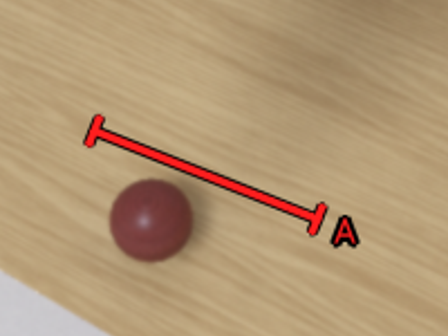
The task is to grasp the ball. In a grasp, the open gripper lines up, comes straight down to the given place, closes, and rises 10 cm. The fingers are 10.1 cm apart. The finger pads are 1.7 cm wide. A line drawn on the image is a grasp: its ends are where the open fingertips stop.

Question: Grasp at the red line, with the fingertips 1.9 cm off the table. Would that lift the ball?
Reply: No.
